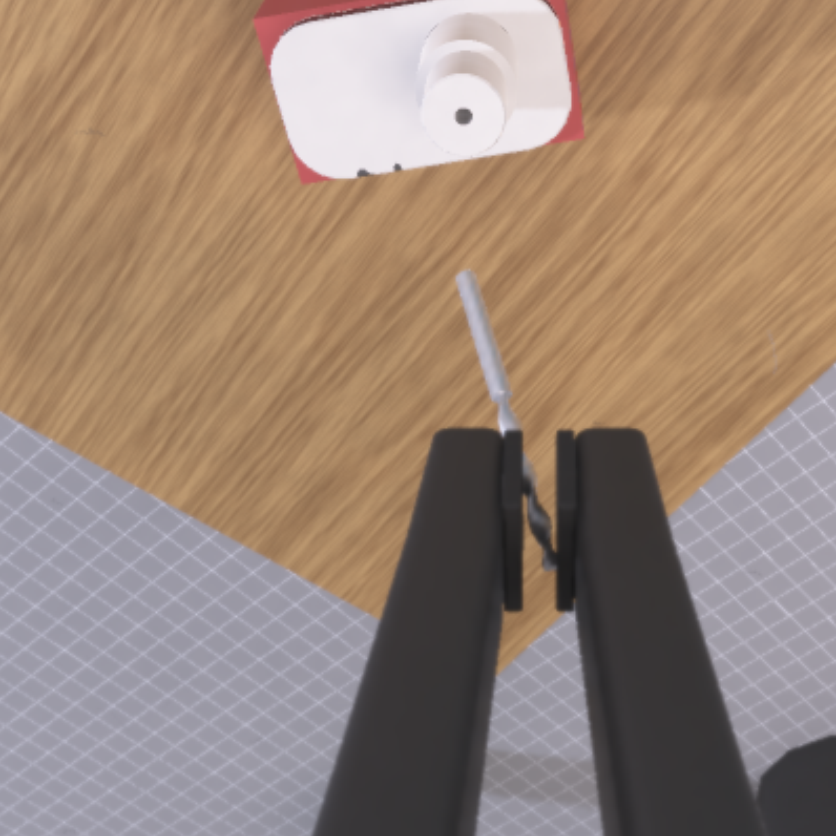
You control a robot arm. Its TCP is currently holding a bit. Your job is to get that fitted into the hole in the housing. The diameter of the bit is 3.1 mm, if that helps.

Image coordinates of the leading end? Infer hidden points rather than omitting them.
(465, 275)

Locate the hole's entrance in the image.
(463, 116)

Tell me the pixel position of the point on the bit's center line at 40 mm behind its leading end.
(535, 507)

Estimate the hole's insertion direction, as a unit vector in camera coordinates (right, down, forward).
[-0.01, -0.59, 0.81]

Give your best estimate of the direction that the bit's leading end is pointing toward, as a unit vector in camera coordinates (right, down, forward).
[-0.26, -0.85, 0.45]

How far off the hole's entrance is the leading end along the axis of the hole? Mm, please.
56.4 mm

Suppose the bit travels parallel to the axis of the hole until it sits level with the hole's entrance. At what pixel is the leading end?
(477, 134)

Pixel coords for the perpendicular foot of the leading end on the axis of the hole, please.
(447, 255)

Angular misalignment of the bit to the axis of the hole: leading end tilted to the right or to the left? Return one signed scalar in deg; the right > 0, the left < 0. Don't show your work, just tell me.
-18

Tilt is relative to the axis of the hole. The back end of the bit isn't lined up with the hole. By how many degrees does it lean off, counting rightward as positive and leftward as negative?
+18°

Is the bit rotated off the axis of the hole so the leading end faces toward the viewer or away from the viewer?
Toward

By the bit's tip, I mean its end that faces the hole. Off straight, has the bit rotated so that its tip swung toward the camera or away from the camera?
Toward the camera

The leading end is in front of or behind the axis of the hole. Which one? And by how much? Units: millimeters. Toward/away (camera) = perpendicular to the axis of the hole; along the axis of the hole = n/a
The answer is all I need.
Behind, 3.0 mm

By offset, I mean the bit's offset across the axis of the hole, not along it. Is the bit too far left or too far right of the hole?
right
